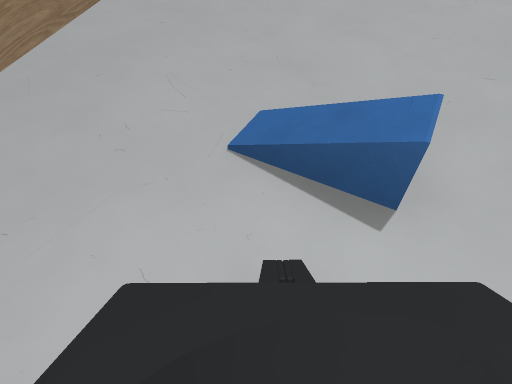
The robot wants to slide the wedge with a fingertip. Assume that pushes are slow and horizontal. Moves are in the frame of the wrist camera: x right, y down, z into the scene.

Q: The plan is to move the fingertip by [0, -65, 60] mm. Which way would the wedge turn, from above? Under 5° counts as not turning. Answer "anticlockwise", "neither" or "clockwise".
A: clockwise

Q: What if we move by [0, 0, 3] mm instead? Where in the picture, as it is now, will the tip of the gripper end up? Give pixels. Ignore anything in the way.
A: [281, 279]

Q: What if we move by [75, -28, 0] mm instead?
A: [480, 208]
